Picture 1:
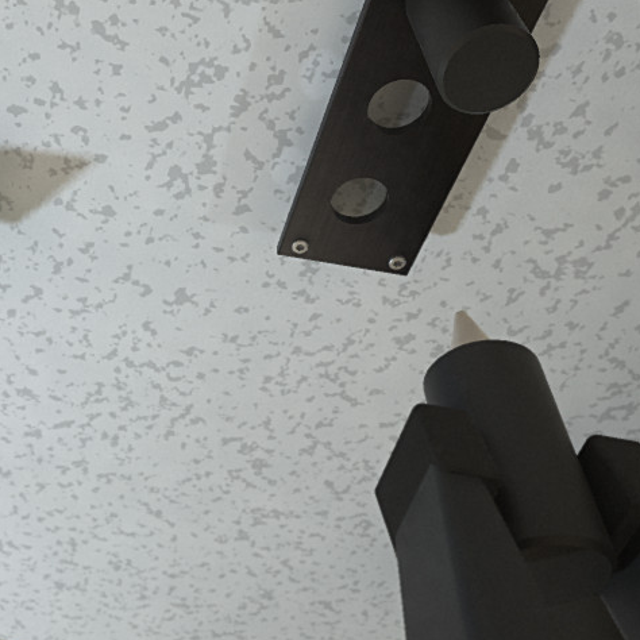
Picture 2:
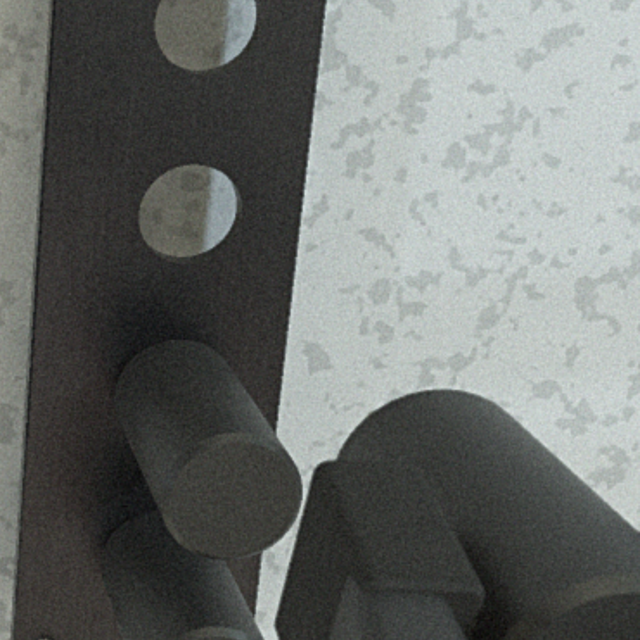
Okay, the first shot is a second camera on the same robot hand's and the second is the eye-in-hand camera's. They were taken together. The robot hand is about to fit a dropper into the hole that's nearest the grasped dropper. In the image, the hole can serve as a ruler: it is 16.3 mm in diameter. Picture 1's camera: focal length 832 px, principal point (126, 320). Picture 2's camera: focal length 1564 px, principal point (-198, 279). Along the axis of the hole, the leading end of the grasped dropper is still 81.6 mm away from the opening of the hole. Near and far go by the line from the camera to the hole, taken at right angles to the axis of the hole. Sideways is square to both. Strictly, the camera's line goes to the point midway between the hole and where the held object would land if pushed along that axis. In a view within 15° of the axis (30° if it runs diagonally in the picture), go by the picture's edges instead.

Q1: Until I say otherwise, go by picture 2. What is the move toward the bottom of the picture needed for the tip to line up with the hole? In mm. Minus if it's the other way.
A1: -1
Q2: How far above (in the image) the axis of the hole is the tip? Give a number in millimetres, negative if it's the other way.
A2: -1
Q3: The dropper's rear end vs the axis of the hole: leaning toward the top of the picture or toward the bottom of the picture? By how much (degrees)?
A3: 0.6 degrees up
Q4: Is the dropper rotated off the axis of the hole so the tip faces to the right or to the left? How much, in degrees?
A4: 0.1 degrees right
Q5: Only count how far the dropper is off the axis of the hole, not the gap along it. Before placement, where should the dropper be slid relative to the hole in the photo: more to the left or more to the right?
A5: It should be slid more to the left.
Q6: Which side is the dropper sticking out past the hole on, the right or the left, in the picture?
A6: right
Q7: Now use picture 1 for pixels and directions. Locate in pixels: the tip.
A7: (460, 314)
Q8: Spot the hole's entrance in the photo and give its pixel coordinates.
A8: (399, 108)
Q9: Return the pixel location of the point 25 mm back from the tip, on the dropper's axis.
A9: (492, 415)
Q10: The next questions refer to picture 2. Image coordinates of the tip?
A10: (375, 418)
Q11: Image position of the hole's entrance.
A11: (190, 214)
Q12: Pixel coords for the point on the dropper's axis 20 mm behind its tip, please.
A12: (444, 497)
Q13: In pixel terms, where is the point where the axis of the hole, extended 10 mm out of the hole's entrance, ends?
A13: (205, 232)
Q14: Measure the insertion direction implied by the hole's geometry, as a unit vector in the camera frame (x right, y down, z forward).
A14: [0.02, -0.31, 0.95]
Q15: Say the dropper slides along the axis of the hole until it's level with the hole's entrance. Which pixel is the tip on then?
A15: (204, 218)
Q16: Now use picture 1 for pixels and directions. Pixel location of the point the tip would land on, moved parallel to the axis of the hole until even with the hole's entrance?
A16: (391, 104)
